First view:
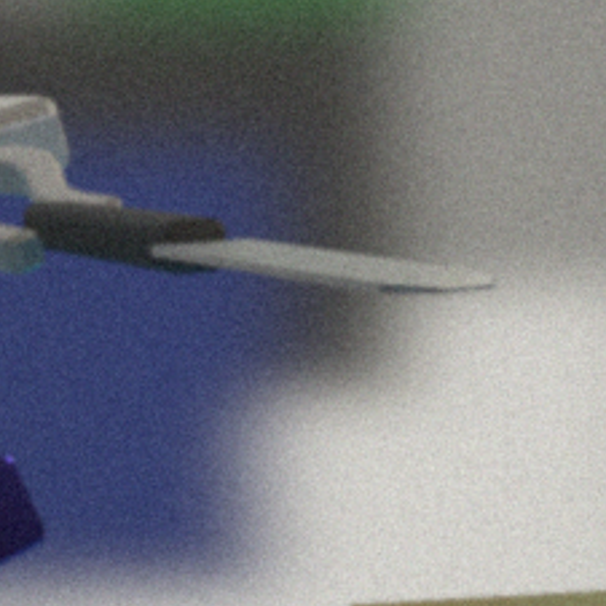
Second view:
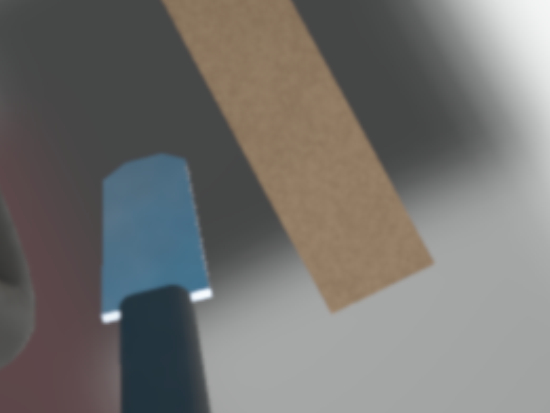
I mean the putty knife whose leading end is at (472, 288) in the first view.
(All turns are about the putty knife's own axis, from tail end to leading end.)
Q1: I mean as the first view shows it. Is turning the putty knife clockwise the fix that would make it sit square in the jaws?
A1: No
